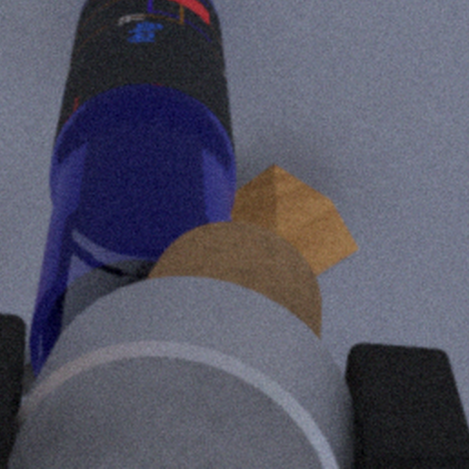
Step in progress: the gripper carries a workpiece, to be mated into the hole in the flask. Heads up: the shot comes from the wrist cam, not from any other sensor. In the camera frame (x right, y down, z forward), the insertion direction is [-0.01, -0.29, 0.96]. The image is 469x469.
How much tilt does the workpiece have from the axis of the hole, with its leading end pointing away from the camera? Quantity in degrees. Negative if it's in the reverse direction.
+2
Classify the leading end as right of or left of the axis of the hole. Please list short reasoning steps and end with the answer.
Leading end at (235, 302), hole at (136, 346)
Gap along the axis ≈ 10.1 mm
Pushed straight in, it lands at (231, 266)
Its miss has a component of 97.3 px right
Scale that way ≈ 7.87 px/mm
Offset = 97.3 / 7.87 = 12.4 mm
Final answer: right
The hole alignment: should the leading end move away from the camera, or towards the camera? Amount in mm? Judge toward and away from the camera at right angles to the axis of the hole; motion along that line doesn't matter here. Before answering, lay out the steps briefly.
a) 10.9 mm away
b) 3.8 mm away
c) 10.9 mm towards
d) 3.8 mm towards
Leading end at (235, 302), hole at (136, 346)
Gap along the axis ≈ 10.1 mm
Pushed straight in, it lands at (231, 266)
Its miss has a component of 77.8 px towards the camera
Scale that way ≈ 7.14 px/mm
Offset = 77.8 / 7.14 = 10.9 mm
Final answer: a
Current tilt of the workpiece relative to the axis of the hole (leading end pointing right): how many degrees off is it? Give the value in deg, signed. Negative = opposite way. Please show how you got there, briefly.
Leading end at (235, 302)
30 mm back along its center line: (194, 427)
If it were straight, that would be at (247, 436)
The difference has a component of 52.9 px left
At about 9.85 px/mm, that's 52.9 / 9.85 = 5.4 mm
Its back end leans asin(5.4 / 30) = 10° that way, so its leading end points right
Final answer: +10
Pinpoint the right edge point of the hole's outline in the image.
(230, 344)
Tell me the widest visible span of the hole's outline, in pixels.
188
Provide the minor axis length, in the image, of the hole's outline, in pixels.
168
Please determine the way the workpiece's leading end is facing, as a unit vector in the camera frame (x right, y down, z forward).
[0.17, -0.26, 0.95]
